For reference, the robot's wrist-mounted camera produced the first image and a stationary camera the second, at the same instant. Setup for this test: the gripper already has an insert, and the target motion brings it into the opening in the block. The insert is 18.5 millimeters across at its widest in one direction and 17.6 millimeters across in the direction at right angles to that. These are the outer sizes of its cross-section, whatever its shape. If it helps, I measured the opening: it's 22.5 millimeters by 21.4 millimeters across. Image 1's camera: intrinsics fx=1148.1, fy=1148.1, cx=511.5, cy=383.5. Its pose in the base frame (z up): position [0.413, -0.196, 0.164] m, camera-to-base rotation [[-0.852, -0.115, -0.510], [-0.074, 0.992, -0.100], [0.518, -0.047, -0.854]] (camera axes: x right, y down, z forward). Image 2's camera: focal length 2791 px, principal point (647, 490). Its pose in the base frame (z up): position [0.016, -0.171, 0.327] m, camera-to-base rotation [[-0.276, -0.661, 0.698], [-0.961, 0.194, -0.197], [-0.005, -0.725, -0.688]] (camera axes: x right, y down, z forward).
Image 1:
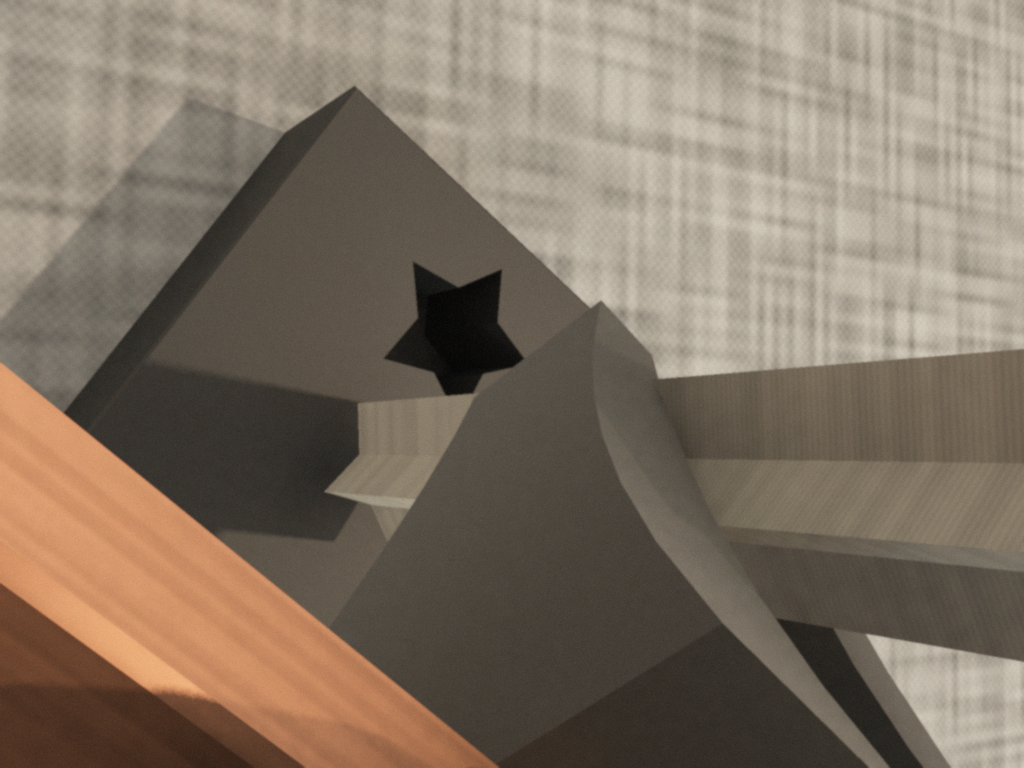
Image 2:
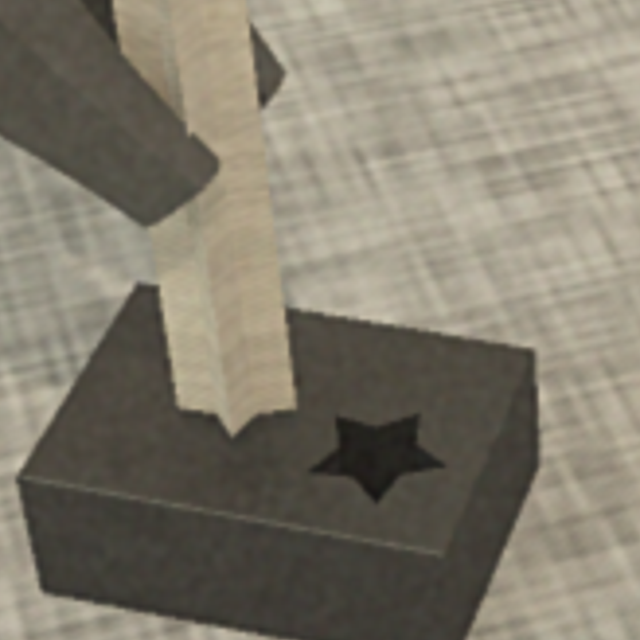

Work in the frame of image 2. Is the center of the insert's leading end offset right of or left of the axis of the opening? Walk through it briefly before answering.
Tip at (239, 394), opening at (377, 453)
Gap along the axis ≈ 7.8 mm
Pushed straight in, it lands at (244, 430)
Its miss has a component of 128.7 px left
Scale that way ≈ 6.32 px/mm
Offset = 128.7 / 6.32 = 20.4 mm
=> Left
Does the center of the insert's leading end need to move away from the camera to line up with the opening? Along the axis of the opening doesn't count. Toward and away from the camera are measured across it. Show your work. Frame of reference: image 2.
Image 2: tip at (239, 394), opening at (377, 453)
Image 1: tip at (396, 470), opening at (458, 334)
Let g be the gap along the axis, d the offset away from image 2's camera, and s the offset to the right in image 2
s ≈ -20.4 mm
In image 2 it looks 11.4 mm out along the axis: 0.74 g + 0.67 d + 0.02 s = 11.4
In image 1 it looks -10.5 mm out along the axis: 0.48 g - 0.8 d + 0.34 s = -10.5
Solving: g = 7.7 mm, d = 9.1 mm
=> No
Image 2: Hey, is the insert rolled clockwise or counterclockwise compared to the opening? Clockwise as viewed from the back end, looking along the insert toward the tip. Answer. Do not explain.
Clockwise
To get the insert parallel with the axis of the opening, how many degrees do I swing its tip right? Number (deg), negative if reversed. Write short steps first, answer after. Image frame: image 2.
Tip at (239, 394)
50 mm back along its center line: (203, 137)
If it were straight, that would be at (203, 137)
The difference has a component of 0.0 px right
At about 6.93 px/mm, that's 0.0 / 6.93 = 0.0 mm
Its back end leans asin(0.0 / 50) = 0° that way
=> 0
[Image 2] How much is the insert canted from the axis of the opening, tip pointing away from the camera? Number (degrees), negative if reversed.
0
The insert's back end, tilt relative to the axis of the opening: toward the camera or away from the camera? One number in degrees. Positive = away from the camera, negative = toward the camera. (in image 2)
0
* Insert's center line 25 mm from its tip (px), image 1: (499, 474)
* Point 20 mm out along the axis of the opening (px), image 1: (537, 320)
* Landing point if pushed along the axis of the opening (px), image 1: (370, 469)
